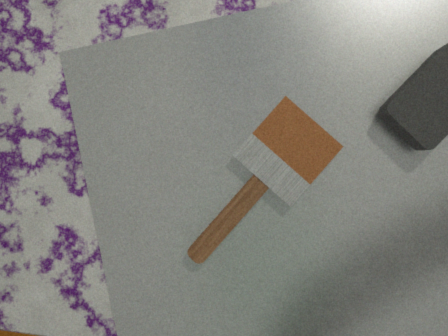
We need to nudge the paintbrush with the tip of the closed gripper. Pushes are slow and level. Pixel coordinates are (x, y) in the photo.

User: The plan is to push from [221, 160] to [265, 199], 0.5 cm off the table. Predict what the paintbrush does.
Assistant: It slides, and turns counterclockwise by about 20° (seen from above).
